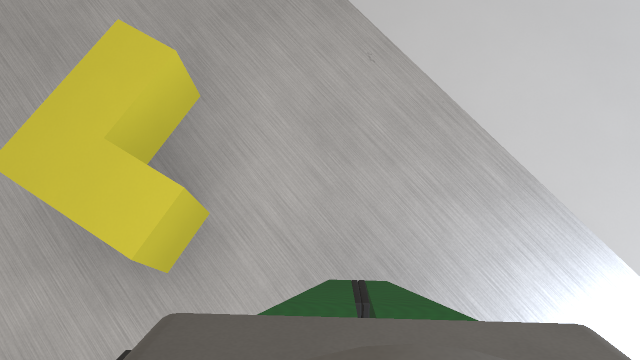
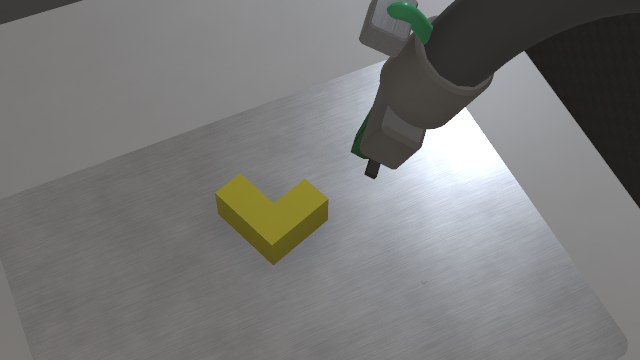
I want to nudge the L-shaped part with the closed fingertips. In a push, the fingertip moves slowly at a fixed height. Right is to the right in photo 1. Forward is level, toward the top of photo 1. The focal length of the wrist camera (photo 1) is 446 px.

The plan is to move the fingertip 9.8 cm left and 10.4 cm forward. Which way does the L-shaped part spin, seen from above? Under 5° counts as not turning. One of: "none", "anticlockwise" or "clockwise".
anticlockwise
